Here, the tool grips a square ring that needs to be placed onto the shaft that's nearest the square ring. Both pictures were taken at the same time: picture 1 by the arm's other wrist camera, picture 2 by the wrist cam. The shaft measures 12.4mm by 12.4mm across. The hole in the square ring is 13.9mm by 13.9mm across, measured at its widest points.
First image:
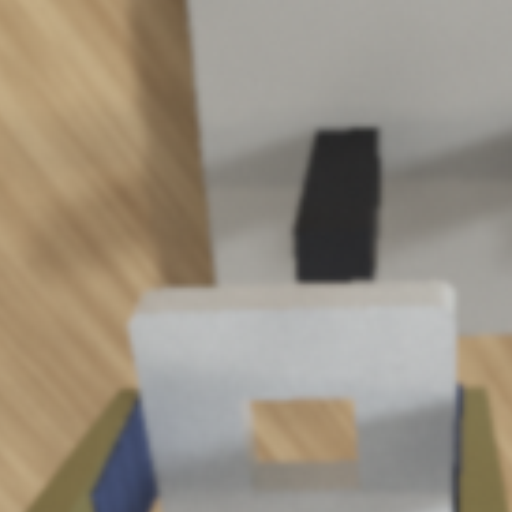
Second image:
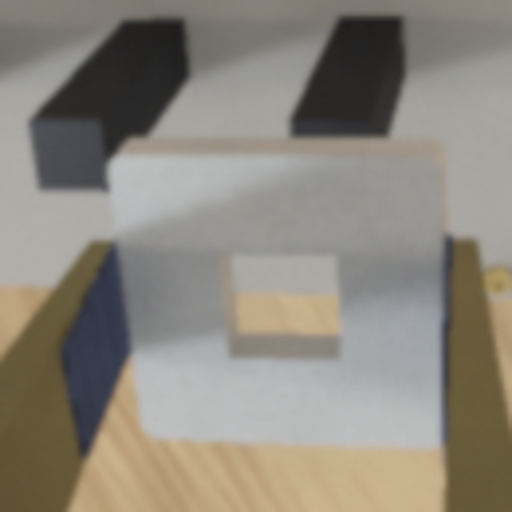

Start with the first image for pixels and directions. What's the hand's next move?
Swing the square ring's back end 2.6 deg towards the camera, pivoting on its leading end. Shift the square ring 1.0 mm right and 2.3 mm towards the camera. Then guide it straight on.
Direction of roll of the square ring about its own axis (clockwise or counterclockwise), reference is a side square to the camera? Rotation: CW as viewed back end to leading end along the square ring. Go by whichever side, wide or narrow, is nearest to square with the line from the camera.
counterclockwise
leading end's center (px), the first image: x=305, y=417
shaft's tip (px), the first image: x=333, y=265
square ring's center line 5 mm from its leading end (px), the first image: x=302, y=439
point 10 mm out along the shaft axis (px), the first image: x=330, y=292
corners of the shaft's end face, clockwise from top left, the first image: x=292, y=231, x=371, y=228, x=374, y=299, x=297, y=302
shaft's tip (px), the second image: x=330, y=158
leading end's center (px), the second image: x=289, y=283
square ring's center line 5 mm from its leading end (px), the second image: x=282, y=302
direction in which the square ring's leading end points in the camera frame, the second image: [0.09, -0.42, 0.90]
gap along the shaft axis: 42.7 mm
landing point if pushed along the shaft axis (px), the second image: x=339, y=146
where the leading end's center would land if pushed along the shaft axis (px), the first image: x=325, y=277
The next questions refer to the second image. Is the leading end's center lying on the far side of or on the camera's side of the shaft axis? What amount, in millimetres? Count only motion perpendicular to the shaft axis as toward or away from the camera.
camera's side, 2.4 mm
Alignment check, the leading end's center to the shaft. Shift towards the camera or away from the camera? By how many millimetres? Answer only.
away, 2.4 mm
